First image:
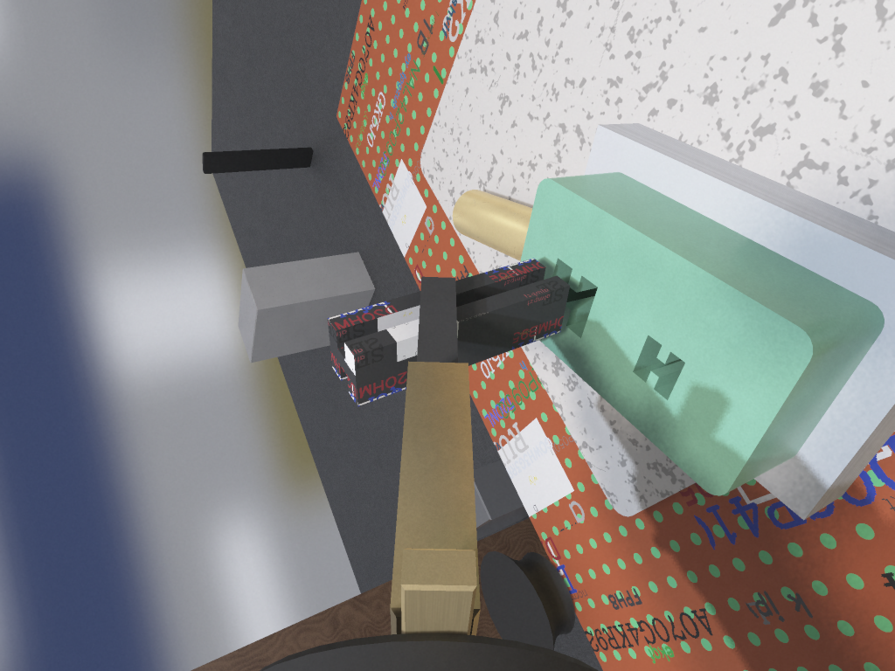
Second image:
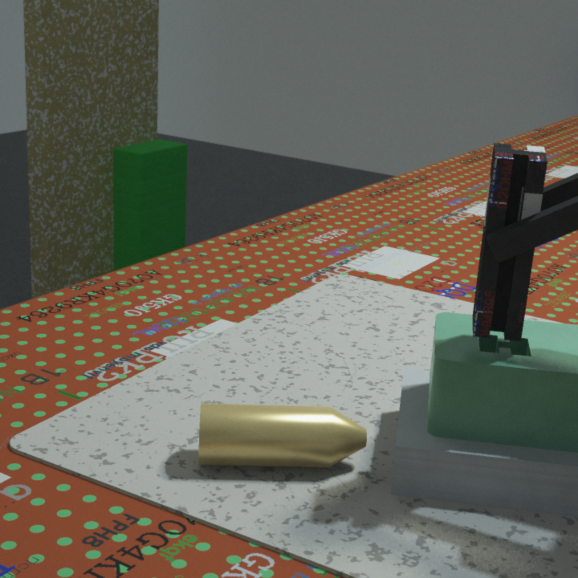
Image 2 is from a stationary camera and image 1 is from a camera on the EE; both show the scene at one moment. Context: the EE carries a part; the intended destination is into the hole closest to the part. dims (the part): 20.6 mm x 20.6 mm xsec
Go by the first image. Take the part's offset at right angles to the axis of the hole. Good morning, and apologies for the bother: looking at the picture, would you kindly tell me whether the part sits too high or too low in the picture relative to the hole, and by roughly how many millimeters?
Too high, by 3 mm
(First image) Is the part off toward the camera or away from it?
away
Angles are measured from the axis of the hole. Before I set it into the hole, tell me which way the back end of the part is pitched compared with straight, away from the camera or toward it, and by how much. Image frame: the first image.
Away from the camera by 3.7°
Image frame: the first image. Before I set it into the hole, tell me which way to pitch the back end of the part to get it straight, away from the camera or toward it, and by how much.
Toward the camera by 3.7°
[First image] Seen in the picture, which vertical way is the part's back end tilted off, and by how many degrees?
Down, 4.8°
